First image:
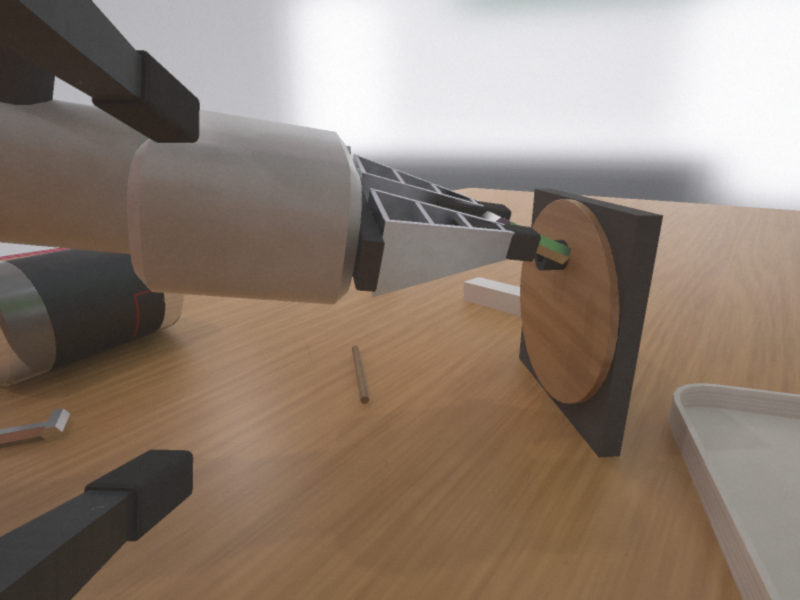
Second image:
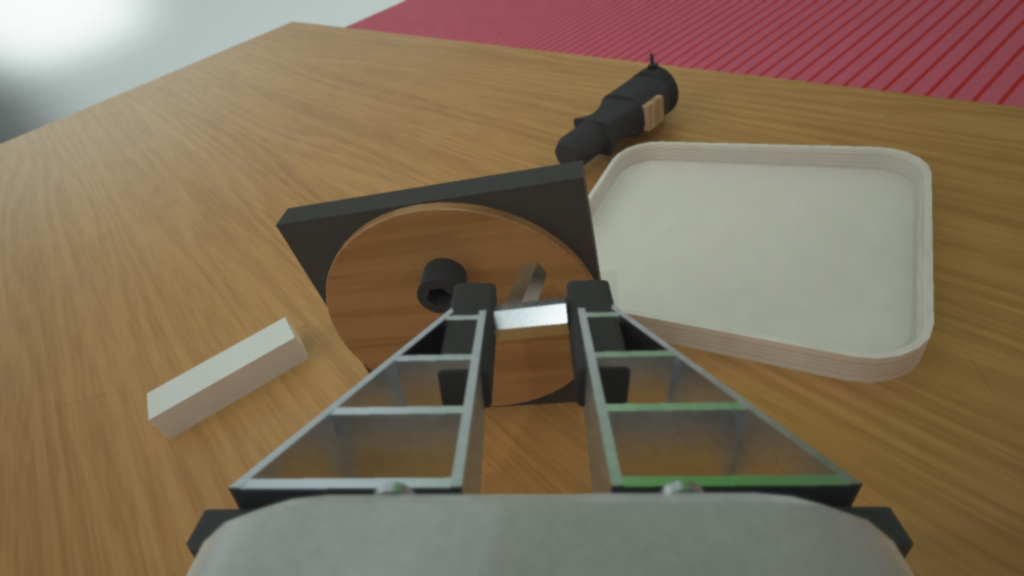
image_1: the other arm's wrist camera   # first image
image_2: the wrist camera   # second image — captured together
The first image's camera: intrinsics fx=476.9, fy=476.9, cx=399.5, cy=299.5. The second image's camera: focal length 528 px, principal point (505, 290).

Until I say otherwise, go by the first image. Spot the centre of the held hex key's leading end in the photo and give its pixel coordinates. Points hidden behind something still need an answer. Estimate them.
(565, 255)

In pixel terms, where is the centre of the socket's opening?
(540, 255)

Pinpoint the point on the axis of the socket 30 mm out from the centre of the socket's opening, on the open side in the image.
(478, 256)

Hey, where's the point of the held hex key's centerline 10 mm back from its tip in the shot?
(544, 246)

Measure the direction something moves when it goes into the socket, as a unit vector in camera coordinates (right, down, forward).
[0.99, -0.03, 0.11]

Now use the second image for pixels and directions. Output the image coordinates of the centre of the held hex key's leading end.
(533, 274)

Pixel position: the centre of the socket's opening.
(439, 297)

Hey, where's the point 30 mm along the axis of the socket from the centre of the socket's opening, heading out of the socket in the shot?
(418, 373)

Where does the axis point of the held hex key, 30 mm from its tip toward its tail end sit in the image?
(517, 313)

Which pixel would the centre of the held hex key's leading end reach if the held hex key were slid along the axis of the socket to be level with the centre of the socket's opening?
(533, 267)

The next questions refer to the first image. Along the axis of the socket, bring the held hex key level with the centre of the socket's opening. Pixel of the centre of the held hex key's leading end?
(572, 255)

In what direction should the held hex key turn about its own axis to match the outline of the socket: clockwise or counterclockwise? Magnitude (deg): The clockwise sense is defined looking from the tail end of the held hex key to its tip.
0°

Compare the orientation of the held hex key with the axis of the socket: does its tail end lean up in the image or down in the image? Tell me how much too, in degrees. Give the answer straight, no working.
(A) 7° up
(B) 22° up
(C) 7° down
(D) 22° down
B

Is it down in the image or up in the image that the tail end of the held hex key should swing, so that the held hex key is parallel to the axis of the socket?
down

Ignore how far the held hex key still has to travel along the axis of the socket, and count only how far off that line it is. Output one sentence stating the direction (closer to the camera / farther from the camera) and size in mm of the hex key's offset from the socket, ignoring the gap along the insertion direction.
The hex key is 32.3 mm closer to the camera.

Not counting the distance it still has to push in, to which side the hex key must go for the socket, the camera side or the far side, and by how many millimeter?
To the far side, 32.3 mm.

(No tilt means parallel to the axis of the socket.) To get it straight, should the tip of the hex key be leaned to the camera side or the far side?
Lean it 6° to the camera side.
